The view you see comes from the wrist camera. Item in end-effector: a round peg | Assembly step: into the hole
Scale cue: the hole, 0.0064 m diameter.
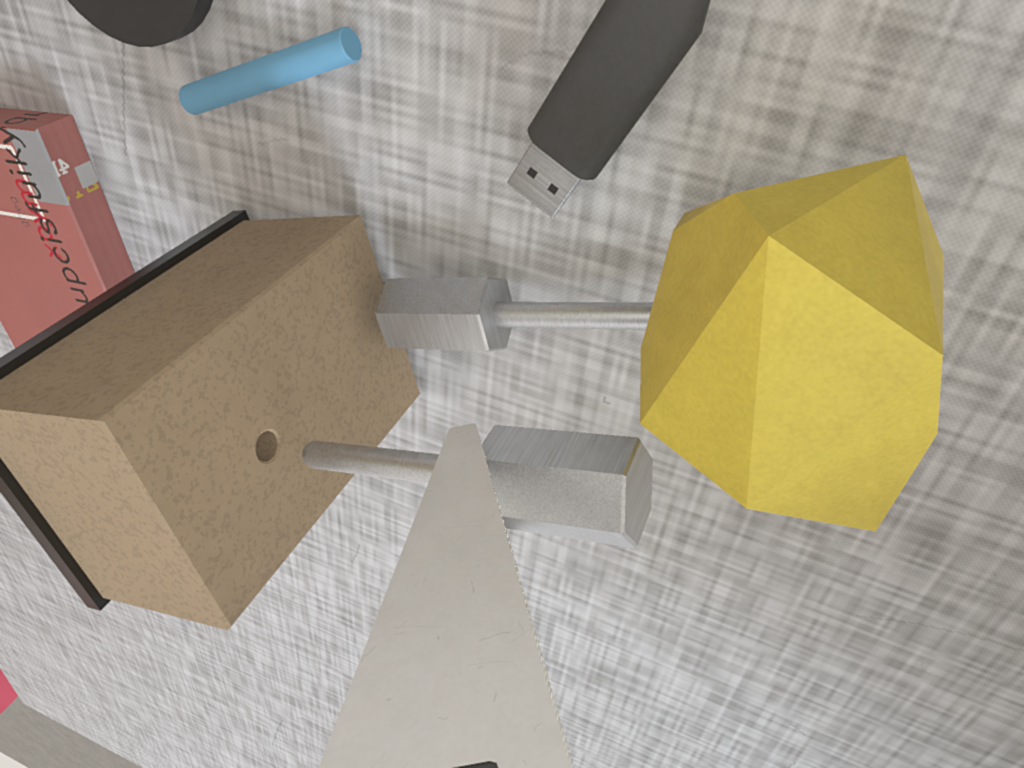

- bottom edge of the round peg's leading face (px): (304,459)
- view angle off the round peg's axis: 50°
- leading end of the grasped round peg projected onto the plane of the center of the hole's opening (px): (283,450)
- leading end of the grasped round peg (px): (305,453)
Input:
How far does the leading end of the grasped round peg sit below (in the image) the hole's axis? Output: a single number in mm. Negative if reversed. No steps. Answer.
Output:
0.5
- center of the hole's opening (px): (268,446)
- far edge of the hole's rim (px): (279,447)
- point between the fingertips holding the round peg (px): (474,463)
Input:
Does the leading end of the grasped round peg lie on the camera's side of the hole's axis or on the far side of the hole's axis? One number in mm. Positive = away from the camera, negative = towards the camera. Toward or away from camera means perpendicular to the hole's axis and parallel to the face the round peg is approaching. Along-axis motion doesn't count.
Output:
4.8
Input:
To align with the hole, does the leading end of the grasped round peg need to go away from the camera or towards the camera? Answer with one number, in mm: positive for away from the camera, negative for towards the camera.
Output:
-4.8
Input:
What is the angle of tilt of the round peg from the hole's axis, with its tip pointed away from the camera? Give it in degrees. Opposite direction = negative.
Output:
0
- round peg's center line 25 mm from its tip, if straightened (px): (405,465)
